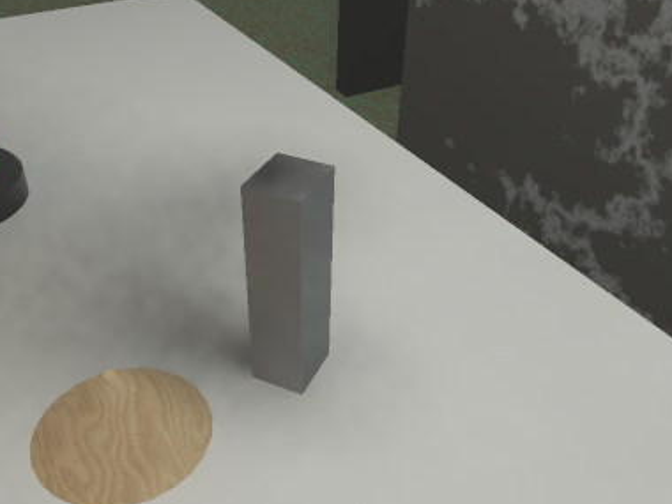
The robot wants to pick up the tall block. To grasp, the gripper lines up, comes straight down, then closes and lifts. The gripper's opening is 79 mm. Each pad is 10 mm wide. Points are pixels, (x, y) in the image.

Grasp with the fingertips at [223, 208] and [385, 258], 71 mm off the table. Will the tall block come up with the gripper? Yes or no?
Yes
